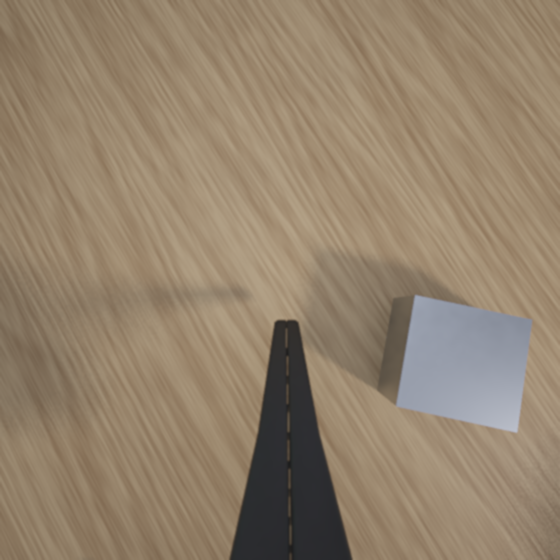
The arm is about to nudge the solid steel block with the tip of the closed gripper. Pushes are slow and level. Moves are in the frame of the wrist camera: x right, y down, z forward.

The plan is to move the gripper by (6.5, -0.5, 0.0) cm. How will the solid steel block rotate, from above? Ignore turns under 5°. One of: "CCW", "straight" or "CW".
CW

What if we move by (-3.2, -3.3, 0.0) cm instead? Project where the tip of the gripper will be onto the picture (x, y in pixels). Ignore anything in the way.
(207, 241)

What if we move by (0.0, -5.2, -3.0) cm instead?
(288, 171)

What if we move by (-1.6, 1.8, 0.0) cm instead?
(248, 365)
